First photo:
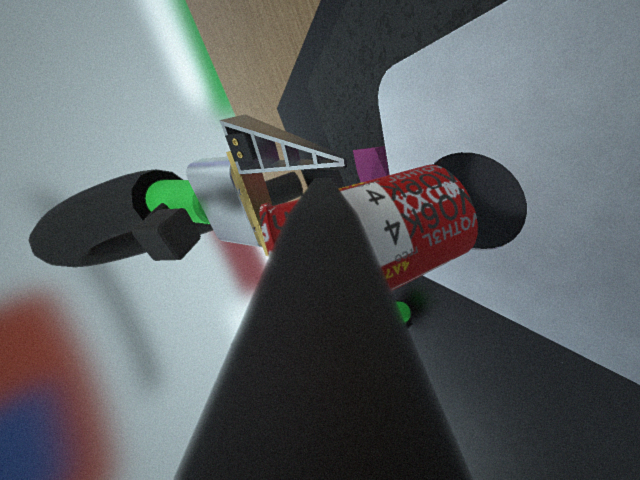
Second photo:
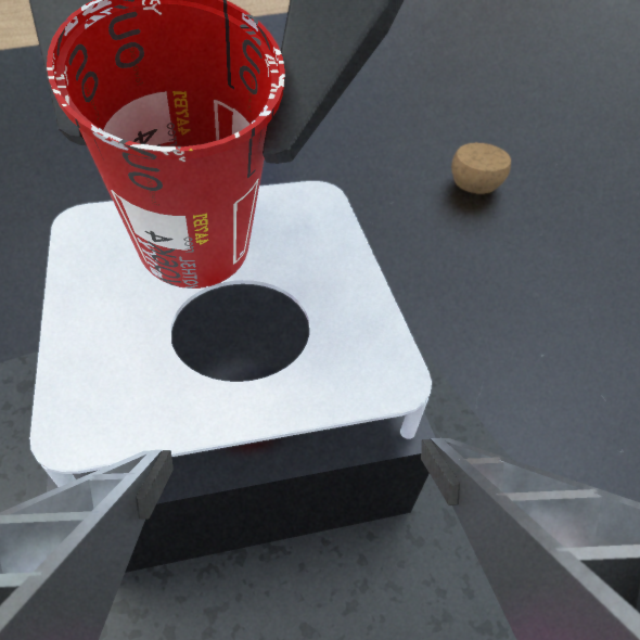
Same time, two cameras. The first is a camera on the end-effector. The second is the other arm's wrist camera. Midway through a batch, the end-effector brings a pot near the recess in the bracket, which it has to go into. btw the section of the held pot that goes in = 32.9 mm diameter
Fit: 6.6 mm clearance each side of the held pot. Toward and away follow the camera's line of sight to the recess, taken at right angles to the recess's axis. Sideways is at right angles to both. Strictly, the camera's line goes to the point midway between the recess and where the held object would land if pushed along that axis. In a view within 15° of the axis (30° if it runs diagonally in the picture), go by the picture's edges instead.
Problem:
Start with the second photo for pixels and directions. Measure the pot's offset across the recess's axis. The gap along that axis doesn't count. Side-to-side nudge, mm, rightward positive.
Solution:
10.9 mm

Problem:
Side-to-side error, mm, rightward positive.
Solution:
-10.9 mm

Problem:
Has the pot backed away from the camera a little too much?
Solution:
Yes

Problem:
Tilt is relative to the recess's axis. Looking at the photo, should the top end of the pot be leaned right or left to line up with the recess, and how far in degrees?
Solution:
Left, 2°

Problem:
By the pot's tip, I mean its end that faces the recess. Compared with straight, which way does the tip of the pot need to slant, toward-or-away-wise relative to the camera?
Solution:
Toward the camera
